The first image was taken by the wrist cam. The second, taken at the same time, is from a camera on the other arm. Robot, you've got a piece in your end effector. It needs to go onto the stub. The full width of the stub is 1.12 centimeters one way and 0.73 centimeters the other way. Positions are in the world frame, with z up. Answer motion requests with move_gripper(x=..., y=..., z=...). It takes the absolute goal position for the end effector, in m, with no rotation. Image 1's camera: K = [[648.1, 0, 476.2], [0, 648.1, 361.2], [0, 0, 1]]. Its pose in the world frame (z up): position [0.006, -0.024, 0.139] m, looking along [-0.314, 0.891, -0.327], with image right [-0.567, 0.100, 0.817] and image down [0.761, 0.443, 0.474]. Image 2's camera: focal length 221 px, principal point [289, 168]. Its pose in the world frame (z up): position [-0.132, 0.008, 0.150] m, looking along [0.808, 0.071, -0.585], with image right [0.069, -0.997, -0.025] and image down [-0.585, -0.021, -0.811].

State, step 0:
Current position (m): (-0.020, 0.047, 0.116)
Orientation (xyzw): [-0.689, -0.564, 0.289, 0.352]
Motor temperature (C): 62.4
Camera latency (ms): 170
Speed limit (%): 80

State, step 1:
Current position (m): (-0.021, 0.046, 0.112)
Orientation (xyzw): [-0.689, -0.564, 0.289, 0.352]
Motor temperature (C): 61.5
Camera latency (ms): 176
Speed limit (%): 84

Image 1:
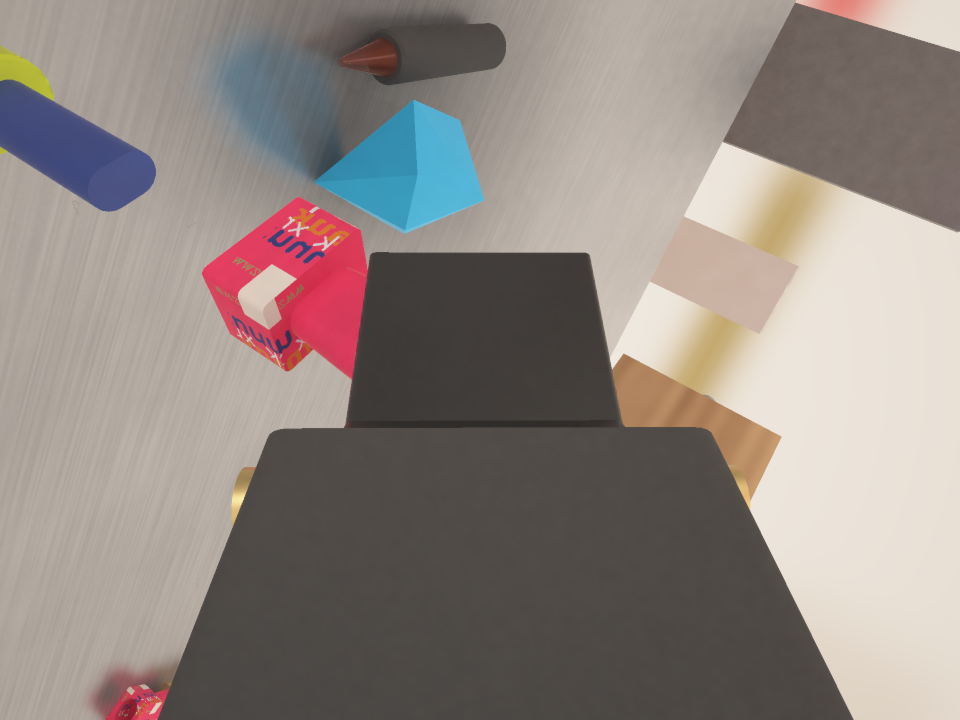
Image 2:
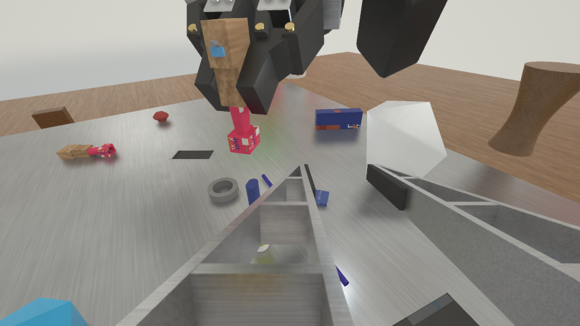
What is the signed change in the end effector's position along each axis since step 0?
(-0.001, -0.001, -0.004)
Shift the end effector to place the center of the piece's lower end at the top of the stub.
move_gripper(x=-0.021, y=0.046, z=0.082)
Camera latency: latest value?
176 ms
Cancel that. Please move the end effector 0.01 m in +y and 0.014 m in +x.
move_gripper(x=-0.007, y=0.056, z=0.112)
